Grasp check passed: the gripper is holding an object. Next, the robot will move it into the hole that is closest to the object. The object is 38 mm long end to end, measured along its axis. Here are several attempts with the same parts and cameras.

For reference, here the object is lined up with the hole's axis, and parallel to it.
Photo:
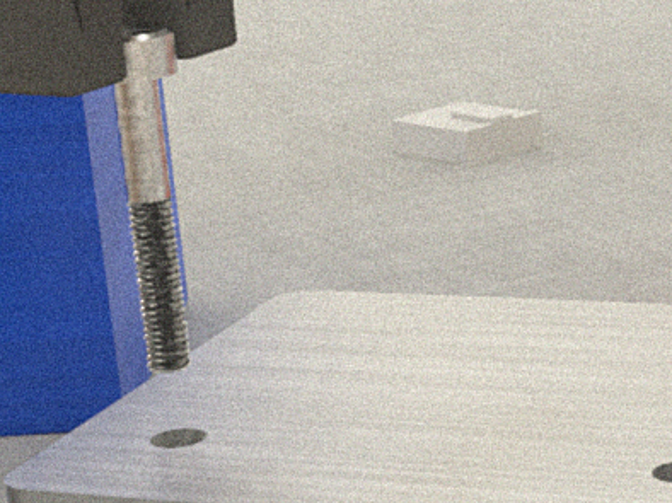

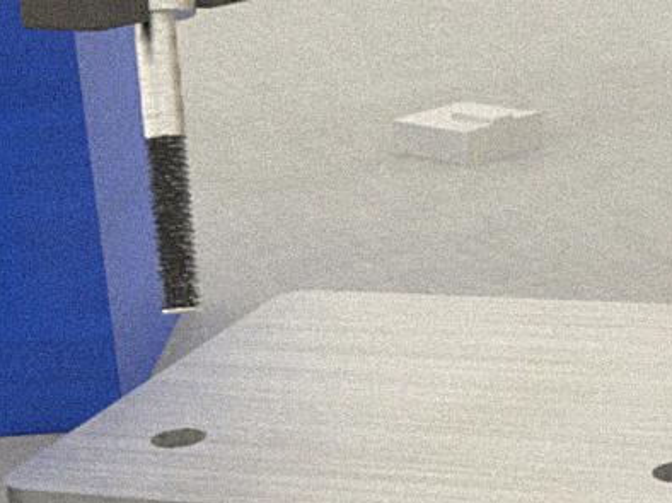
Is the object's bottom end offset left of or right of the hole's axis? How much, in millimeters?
2 mm right
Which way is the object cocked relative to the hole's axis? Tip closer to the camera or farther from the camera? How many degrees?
19.1° closer
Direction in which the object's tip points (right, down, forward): [0.10, 1.00, 0.00]

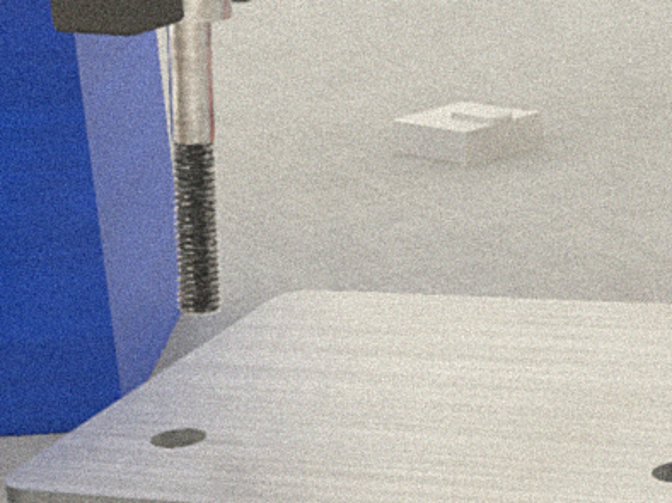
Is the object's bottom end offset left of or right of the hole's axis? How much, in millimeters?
4 mm right
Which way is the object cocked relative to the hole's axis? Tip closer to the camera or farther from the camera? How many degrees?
1.3° closer
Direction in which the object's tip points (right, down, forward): [0.01, 0.96, 0.30]

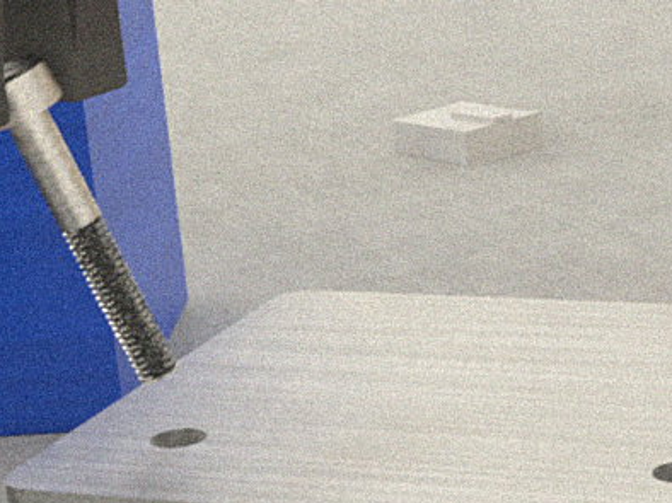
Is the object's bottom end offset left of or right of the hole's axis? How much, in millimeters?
1 mm left
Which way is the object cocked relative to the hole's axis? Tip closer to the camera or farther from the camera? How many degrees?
0.7° farther
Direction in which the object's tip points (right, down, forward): [0.40, 0.84, 0.35]

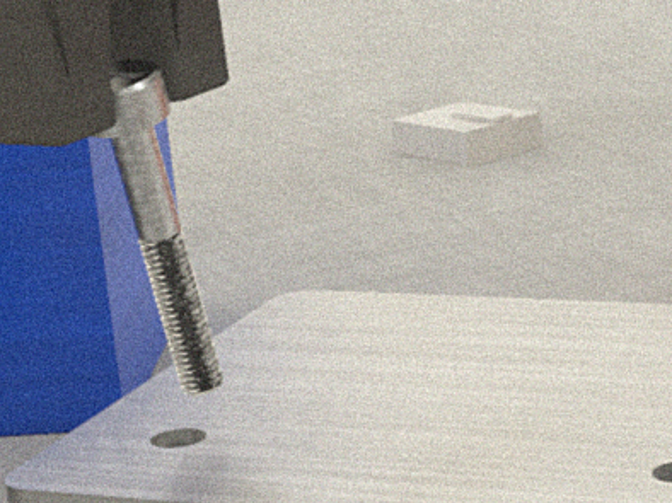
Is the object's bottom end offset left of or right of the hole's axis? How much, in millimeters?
3 mm right
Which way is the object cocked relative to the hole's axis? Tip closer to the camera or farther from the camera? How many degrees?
9.9° farther
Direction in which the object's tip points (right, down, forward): [0.20, 0.85, 0.49]

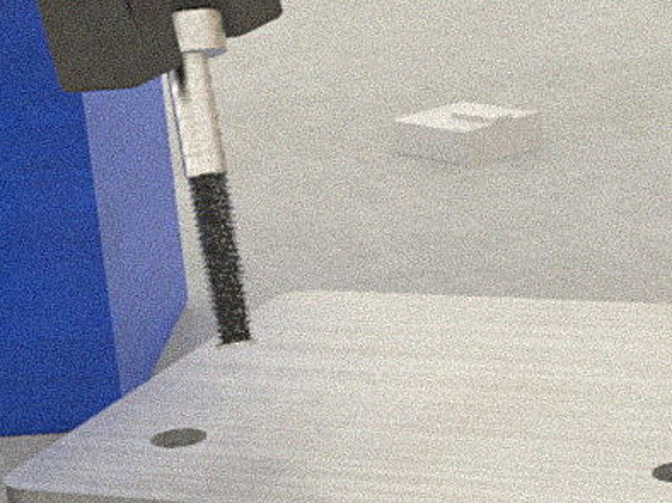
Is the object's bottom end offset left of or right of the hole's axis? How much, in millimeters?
8 mm right
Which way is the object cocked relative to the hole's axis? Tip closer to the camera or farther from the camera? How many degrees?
18.9° closer
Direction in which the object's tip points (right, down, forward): [0.17, 0.98, 0.01]

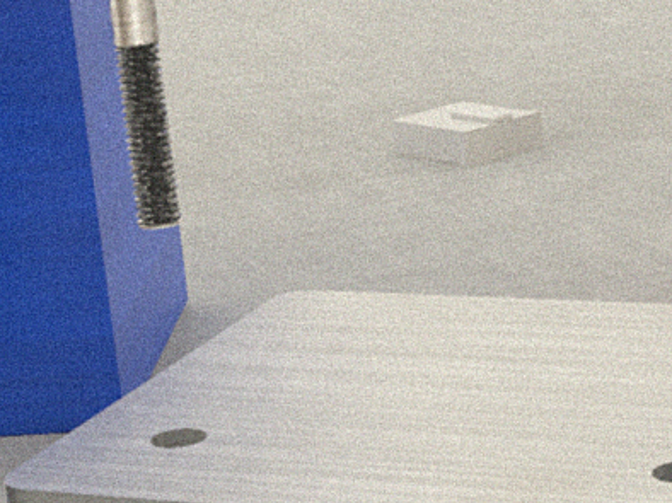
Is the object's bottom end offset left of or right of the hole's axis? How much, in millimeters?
1 mm right
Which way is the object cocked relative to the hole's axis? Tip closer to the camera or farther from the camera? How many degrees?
3.1° closer
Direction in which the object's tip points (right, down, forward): [0.09, 0.96, 0.27]

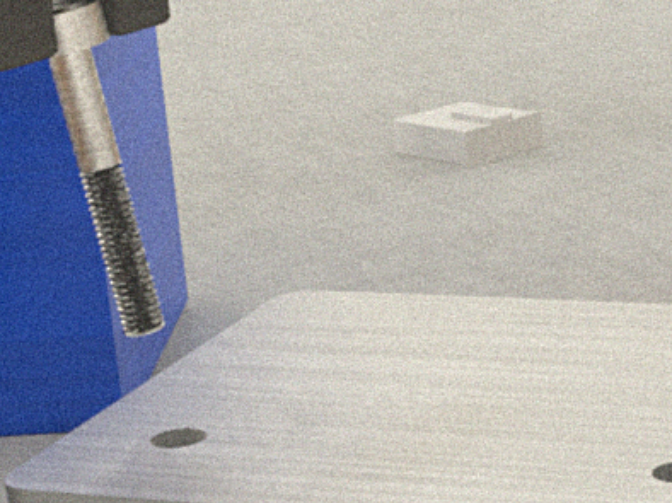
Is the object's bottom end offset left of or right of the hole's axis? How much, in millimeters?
2 mm left
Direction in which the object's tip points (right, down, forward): [0.22, 0.92, 0.32]
